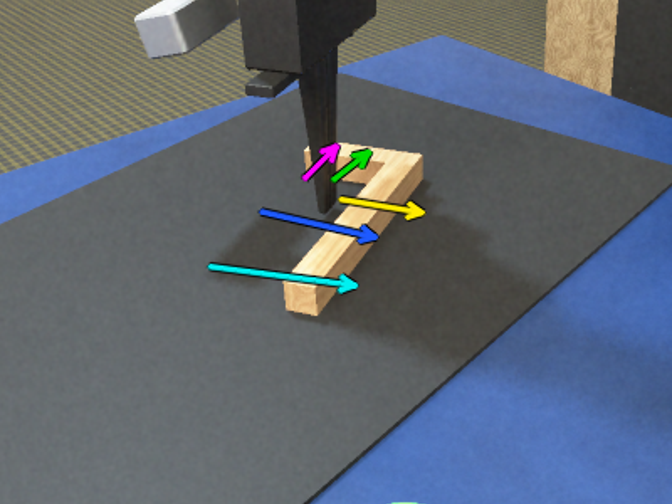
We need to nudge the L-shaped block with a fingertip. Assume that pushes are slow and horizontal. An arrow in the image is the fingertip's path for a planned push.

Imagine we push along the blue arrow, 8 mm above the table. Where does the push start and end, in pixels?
From [262, 211] to [374, 237]

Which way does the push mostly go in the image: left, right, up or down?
right

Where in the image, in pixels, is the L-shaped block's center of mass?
[358, 206]

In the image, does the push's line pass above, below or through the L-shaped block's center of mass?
Below it

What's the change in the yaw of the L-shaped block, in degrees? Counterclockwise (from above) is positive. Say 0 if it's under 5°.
16
